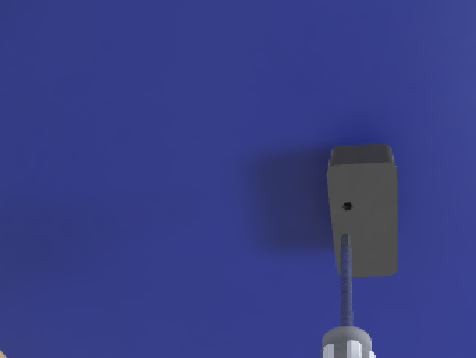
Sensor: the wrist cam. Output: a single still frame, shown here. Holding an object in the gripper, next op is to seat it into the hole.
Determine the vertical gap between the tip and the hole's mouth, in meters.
0.025 m

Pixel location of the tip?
[345, 237]

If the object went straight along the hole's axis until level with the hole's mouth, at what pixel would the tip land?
[347, 212]

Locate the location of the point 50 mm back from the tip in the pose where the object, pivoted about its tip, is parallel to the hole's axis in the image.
[342, 307]

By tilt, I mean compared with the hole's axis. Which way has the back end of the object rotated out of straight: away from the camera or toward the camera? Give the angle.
Away from the camera, 2°

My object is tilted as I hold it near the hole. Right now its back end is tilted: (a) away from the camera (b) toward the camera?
a

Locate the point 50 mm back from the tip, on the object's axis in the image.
[346, 310]

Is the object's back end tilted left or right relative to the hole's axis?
Right

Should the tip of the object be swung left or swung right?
It should be swung right.

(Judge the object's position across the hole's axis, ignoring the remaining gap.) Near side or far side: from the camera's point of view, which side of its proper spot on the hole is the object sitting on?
Far side

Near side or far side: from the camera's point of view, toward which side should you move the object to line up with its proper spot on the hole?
Near side

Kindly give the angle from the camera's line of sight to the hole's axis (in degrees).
26°

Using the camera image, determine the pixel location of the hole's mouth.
[347, 206]

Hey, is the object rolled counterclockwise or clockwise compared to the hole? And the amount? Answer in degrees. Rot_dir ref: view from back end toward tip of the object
Hard to tell from this view: probably between 27° clockwise and 14° counterclockwise. A closer look or another angle would help.
